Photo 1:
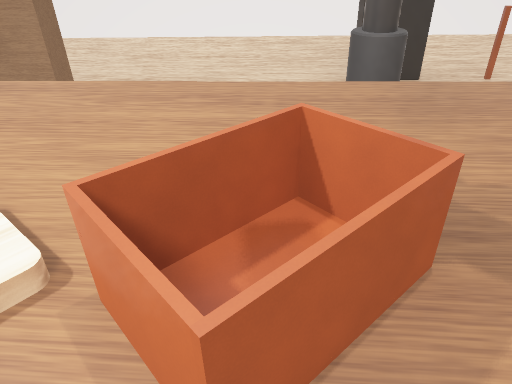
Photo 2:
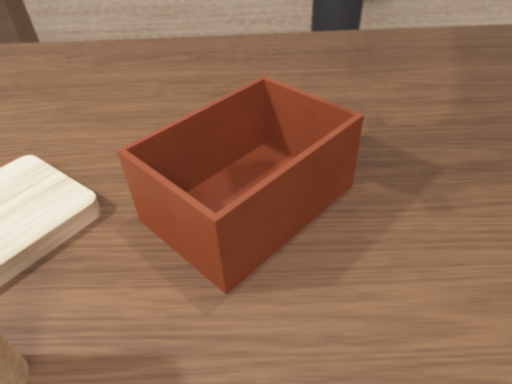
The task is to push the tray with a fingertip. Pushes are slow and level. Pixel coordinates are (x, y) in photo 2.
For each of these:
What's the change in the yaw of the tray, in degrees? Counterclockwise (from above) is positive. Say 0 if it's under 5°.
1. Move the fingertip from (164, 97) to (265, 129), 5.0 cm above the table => -32
